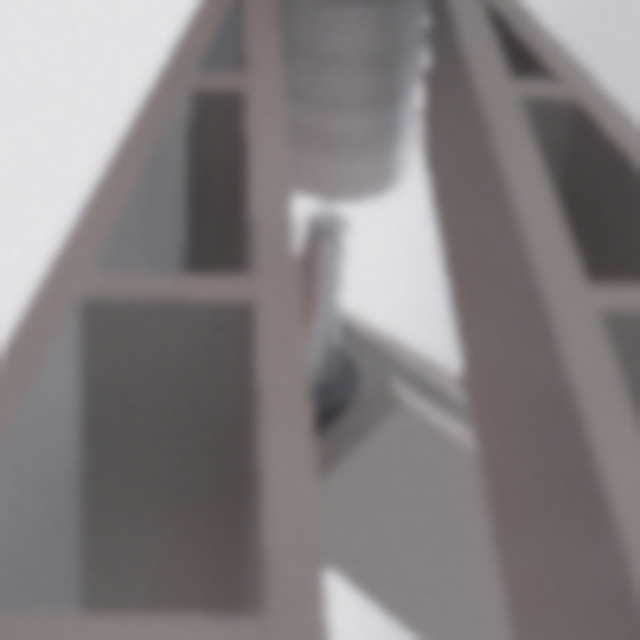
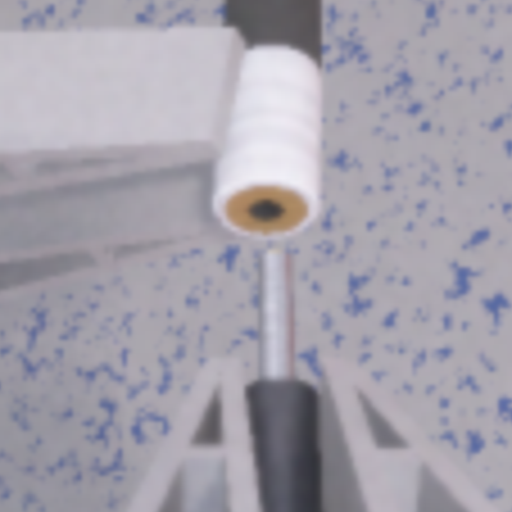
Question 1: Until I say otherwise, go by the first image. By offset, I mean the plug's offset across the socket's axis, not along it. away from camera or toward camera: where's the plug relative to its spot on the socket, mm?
away from camera, 1 mm
